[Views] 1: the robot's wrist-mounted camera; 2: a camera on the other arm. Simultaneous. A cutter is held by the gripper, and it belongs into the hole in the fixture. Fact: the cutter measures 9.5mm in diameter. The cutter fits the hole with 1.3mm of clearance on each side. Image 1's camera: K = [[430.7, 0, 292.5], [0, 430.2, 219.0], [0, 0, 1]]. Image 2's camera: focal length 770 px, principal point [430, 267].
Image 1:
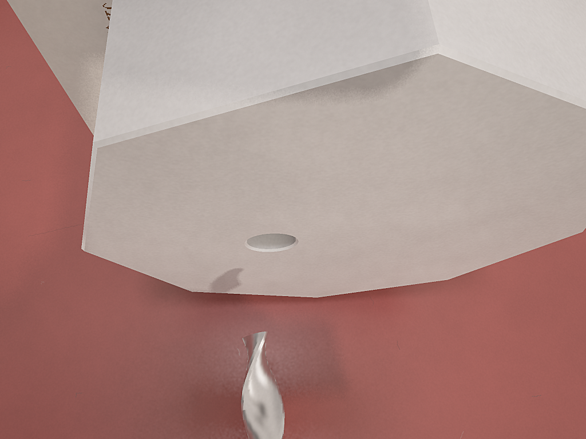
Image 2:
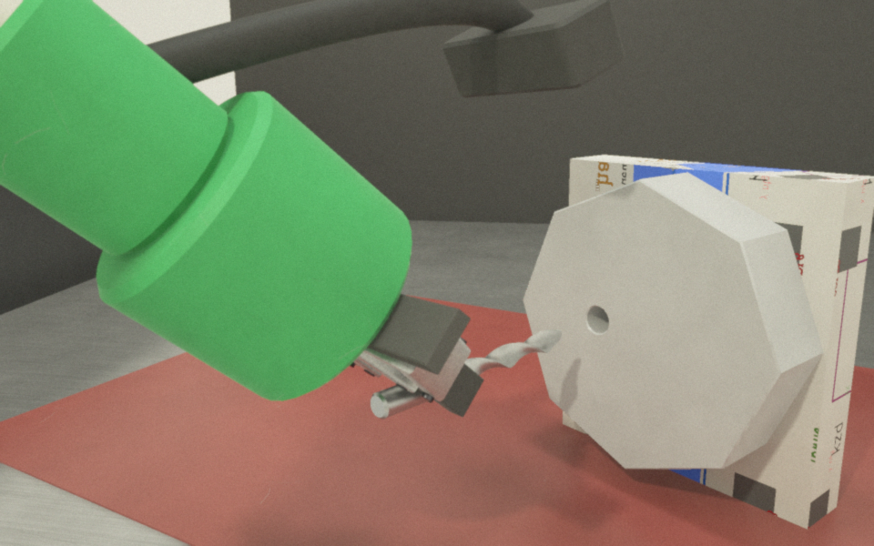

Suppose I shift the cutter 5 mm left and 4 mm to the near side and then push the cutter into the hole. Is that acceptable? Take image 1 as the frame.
Not yet. That move goes the wrong way. Swing the cutter's rear end 4.8° left, pivoting on its leading end. Shift the cutter 5 mm right and 4 mm to the near side. Then push it straight in.
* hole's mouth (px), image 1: [271, 243]
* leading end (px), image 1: [254, 335]
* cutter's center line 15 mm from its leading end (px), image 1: [262, 403]
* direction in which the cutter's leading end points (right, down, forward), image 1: [-0.15, -0.91, 0.38]
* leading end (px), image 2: [555, 337]
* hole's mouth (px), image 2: [597, 320]
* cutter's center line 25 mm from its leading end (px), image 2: [518, 352]
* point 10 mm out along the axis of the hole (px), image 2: [582, 324]
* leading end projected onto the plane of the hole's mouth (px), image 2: [588, 327]
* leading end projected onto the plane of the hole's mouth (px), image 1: [252, 249]
